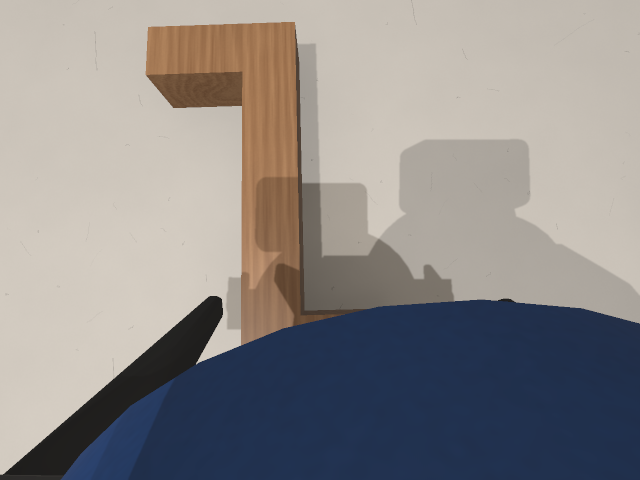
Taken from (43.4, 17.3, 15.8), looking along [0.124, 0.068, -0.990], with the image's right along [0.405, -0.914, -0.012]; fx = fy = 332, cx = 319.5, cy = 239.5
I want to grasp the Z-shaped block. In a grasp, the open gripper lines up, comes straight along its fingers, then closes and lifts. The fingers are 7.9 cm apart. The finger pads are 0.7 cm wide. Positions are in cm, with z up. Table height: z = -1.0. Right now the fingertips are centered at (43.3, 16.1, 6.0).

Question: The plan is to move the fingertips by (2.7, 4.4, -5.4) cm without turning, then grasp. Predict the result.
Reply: It's held firmly, and lifts cleanly.

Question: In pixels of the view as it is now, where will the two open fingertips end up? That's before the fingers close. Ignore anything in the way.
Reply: (198, 208) and (366, 209)

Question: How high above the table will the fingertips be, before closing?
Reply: 1.5 cm

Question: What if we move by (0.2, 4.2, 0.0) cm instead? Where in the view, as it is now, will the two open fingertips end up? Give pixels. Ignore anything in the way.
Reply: (100, 242) and (363, 244)
